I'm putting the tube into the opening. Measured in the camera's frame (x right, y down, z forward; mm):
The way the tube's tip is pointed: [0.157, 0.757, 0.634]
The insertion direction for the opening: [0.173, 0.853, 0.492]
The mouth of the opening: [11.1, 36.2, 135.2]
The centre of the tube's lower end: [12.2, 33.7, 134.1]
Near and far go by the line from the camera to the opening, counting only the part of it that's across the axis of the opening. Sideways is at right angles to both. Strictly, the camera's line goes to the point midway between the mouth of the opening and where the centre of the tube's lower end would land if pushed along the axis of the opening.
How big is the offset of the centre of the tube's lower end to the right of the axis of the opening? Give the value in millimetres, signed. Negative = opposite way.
1.6
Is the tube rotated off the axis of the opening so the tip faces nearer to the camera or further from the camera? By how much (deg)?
Further, 10°
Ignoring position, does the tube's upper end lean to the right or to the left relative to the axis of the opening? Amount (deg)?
0°
